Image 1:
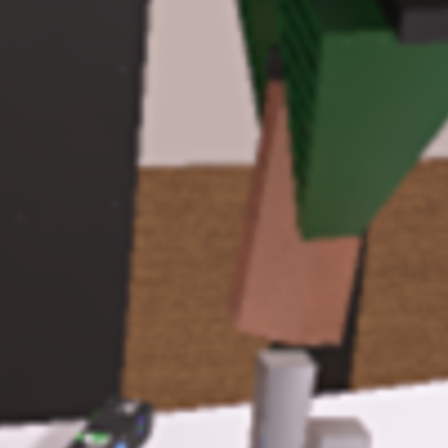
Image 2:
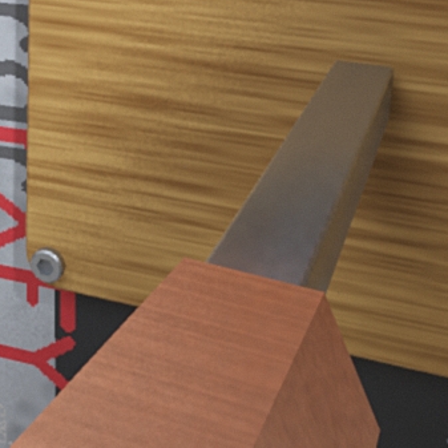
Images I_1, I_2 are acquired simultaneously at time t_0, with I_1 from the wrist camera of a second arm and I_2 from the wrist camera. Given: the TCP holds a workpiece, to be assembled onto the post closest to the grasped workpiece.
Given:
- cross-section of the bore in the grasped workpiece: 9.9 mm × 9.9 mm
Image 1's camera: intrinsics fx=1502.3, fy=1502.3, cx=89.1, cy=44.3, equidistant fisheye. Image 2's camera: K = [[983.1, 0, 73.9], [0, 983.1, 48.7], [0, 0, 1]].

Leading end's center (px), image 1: [282, 327]
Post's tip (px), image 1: [286, 358]
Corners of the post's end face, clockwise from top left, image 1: [256, 350], [303, 351], [316, 366], [268, 366]
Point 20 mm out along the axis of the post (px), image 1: [296, 259]
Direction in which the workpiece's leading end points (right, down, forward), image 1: [-0.17, 0.98, 0.10]
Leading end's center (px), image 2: [237, 386]
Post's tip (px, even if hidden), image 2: [245, 327]
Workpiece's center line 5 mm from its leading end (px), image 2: [222, 413]
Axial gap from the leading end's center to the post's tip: 6.7 mm
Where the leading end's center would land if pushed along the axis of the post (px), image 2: [255, 347]
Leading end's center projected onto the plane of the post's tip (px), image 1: [278, 360]
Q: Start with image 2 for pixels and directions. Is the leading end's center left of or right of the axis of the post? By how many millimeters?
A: Right, 1.5 mm
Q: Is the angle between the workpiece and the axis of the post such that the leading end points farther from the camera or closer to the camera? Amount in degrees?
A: Farther, 5 deg
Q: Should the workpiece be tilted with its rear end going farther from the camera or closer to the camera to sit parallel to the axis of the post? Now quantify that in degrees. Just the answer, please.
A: Farther, 5 deg
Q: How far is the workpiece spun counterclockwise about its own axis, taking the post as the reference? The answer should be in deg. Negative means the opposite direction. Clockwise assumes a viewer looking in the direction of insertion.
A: -2
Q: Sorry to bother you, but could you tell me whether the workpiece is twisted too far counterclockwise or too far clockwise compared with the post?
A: Clockwise
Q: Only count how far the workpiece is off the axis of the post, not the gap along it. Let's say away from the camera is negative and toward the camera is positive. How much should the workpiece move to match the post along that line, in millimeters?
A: +1.4 mm
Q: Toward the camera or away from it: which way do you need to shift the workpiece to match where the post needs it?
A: Toward
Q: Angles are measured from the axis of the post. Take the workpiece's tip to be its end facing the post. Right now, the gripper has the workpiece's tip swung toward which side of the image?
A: Right
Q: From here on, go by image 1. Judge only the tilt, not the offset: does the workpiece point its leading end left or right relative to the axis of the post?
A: Left
